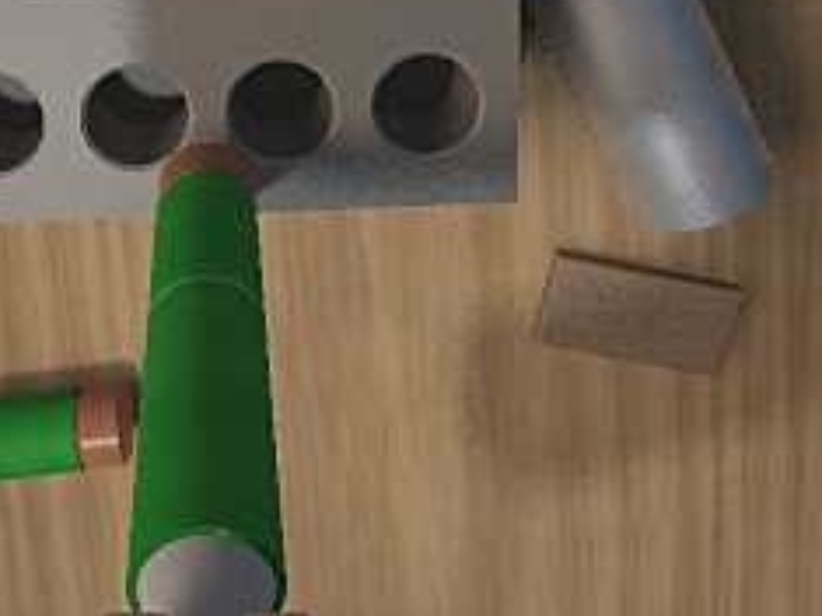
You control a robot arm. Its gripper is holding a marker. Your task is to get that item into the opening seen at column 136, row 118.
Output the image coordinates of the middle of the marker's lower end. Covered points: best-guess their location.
[206, 182]
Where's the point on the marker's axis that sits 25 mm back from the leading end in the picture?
[206, 272]
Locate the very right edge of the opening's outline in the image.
[188, 124]
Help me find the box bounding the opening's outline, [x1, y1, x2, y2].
[84, 68, 188, 167]
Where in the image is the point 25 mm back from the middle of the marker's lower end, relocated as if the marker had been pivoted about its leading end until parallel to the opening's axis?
[204, 250]
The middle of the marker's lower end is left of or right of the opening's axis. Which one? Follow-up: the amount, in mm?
13.0 mm right
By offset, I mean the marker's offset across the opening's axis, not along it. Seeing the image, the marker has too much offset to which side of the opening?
The right
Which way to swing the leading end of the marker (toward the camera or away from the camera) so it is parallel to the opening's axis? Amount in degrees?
8.1° away
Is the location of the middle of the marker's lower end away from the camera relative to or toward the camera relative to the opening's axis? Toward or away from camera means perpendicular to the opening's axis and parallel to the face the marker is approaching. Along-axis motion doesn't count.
Away
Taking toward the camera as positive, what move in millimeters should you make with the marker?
8.9 mm
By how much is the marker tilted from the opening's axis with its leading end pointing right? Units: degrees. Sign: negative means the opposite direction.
-1.4
